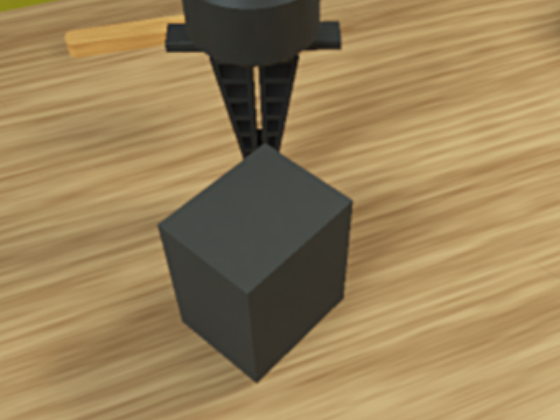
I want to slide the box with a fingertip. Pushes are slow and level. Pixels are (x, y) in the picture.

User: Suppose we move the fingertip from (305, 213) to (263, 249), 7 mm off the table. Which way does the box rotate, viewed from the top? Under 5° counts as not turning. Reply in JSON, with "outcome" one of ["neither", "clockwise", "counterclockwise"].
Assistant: {"outcome": "counterclockwise"}
